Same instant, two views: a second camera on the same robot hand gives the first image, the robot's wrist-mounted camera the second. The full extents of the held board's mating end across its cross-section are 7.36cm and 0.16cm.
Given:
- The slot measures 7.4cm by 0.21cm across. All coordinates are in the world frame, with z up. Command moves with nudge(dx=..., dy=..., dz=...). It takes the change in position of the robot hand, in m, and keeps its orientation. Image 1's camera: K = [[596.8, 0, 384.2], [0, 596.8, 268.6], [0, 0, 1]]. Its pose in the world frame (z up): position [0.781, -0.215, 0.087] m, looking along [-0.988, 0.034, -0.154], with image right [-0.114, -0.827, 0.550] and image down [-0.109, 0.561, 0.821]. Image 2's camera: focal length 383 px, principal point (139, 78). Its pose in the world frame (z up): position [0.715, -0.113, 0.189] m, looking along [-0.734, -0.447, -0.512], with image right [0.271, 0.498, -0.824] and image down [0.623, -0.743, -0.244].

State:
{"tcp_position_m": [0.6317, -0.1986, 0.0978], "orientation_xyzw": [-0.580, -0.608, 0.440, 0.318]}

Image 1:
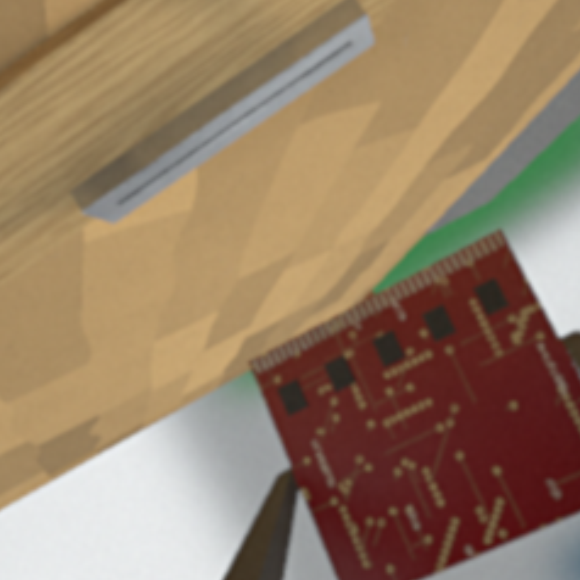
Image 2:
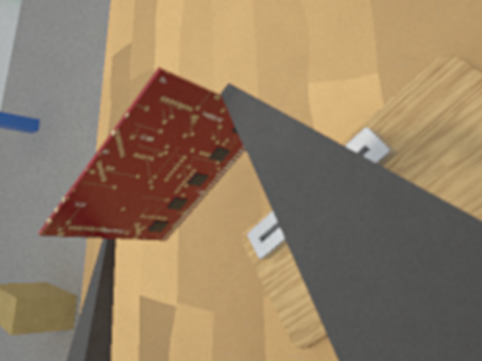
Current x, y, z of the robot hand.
[0.6317, -0.1986, 0.0978]
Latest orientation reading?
[-0.580, -0.608, 0.440, 0.318]
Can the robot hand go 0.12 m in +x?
nudge(dx=0.1200, dy=0.0000, dz=0.0000)
